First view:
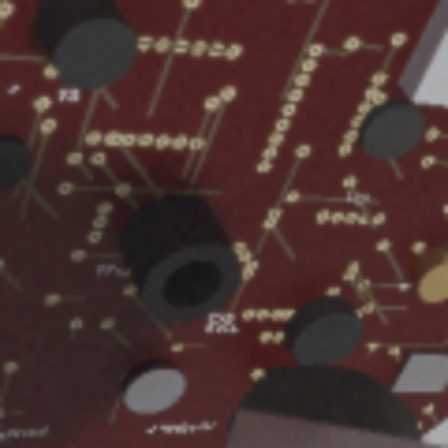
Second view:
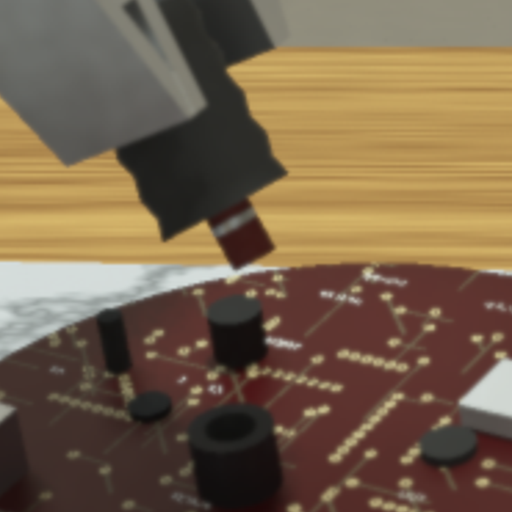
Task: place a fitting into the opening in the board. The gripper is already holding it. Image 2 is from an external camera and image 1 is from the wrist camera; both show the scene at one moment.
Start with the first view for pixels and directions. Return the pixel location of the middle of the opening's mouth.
[192, 284]

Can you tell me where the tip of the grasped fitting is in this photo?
[330, 405]

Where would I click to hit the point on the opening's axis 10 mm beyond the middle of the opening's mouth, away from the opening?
[233, 364]

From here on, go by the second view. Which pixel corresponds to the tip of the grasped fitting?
[255, 260]

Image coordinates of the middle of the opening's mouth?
[230, 427]

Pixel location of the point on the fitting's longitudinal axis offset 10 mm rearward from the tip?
[207, 174]

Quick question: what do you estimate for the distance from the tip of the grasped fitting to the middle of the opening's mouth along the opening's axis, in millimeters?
18.8 mm

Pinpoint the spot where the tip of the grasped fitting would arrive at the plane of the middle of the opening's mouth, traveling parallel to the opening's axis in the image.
[280, 414]

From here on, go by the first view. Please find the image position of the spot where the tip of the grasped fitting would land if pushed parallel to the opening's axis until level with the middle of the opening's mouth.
[245, 250]

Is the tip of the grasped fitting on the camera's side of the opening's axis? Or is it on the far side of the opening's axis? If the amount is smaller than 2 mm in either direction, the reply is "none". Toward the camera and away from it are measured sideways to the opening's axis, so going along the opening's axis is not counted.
none

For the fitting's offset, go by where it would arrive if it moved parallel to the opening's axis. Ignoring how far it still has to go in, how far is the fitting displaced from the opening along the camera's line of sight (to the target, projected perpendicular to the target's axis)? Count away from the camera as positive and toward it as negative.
-0.8 mm

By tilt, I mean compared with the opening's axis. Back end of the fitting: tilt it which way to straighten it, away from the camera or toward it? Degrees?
Away from the camera, 27°

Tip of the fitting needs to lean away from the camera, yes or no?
No

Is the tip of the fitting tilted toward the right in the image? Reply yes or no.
yes

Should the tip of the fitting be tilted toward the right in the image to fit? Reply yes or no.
no
